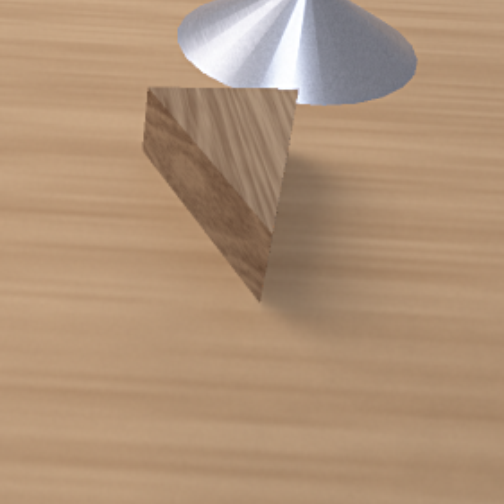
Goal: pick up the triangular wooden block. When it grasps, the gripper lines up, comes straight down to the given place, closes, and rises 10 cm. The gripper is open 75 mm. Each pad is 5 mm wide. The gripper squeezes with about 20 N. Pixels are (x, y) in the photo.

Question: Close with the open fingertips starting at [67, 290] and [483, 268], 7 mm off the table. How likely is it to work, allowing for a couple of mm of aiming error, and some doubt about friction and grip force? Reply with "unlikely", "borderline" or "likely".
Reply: borderline
